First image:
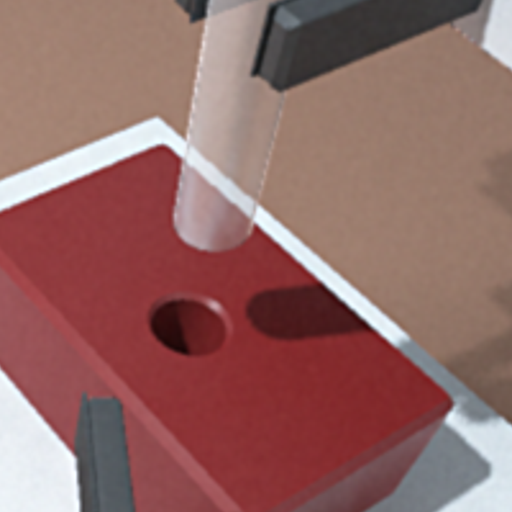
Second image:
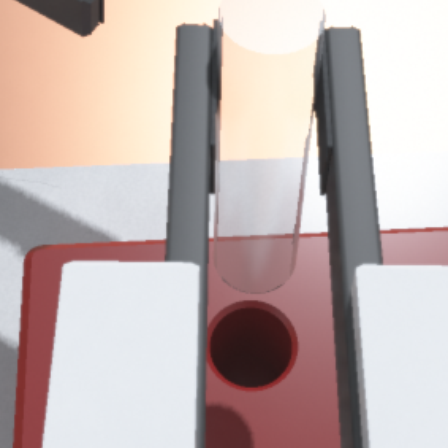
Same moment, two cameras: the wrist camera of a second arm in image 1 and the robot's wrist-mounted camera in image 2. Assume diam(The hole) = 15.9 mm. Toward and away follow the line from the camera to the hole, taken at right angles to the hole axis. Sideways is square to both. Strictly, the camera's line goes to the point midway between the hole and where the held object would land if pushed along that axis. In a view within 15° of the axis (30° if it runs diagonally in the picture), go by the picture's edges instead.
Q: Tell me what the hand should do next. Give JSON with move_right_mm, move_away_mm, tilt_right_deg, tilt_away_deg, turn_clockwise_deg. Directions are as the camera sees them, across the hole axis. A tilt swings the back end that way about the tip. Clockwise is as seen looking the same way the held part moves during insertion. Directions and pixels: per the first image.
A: {"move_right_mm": 1.9, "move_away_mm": 3.1, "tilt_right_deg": 4, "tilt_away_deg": 5, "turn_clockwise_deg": 0}
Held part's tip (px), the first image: [212, 225]
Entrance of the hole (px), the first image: [190, 323]
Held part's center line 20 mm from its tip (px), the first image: [229, 142]
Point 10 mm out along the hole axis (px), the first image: [201, 290]
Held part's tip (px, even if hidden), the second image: [254, 260]
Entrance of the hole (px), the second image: [251, 344]
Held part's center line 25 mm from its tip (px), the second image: [260, 172]
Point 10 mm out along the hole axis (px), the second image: [253, 324]
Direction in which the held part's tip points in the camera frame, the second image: [-0.03, 0.68, 0.73]
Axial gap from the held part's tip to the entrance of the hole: 29.4 mm
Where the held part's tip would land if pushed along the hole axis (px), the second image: [248, 326]
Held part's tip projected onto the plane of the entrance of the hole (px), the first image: [177, 331]
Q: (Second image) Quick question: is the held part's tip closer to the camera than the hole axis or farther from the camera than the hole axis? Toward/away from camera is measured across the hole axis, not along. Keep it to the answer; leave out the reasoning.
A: Farther
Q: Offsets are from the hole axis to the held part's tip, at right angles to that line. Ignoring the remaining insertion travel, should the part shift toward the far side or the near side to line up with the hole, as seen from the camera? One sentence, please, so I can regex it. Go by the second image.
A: It should shift toward the near side.
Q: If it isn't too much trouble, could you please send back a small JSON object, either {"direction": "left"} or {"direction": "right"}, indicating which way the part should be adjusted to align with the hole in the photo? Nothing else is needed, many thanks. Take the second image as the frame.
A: {"direction": "right"}
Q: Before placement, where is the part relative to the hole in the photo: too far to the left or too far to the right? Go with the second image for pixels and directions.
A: It's too far to the left.
